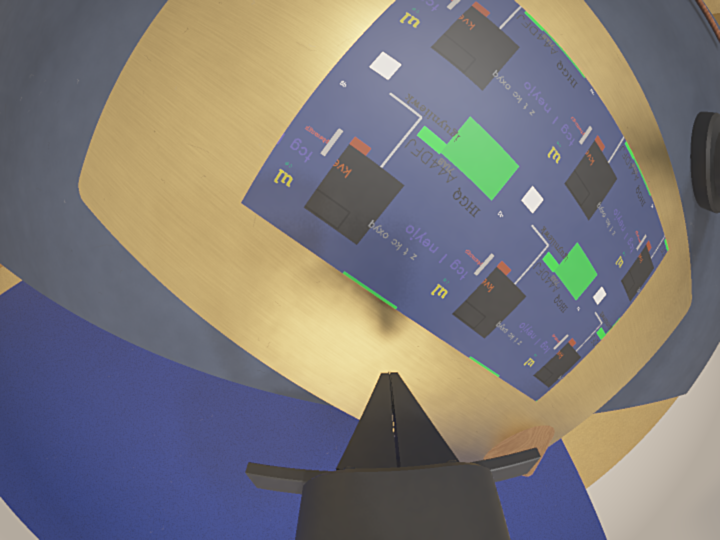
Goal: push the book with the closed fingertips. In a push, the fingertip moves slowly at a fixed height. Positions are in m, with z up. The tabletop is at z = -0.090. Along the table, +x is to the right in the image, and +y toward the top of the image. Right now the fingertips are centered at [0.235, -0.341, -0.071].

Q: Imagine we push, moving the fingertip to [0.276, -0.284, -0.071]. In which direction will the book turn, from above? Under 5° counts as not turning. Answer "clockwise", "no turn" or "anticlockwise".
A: no turn
